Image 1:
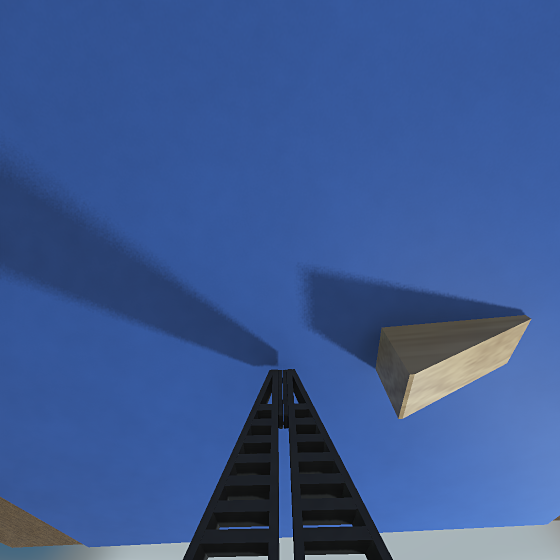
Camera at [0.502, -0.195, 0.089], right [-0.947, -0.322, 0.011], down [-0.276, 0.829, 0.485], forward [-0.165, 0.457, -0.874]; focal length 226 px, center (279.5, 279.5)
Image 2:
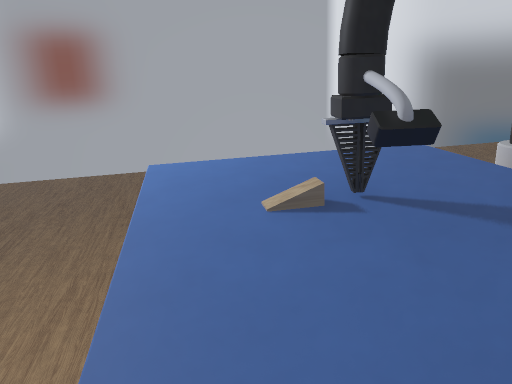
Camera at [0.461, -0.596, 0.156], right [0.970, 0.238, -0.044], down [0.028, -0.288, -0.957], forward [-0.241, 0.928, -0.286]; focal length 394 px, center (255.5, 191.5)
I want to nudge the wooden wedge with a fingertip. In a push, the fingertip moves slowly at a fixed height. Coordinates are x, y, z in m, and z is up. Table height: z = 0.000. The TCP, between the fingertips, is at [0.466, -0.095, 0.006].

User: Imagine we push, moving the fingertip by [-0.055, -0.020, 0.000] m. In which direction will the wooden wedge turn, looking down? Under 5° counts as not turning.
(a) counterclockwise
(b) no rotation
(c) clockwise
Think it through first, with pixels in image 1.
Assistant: The push goes from [282, 376] to [388, 373].
In image 1, it goes mostly right.
The center of mass is at [437, 359]. Projected to the push's height, it's at [433, 354].
The push's line passes below the center of mass.
Pushing right, below the center of mass, turns it counterclockwise.
Answer: a
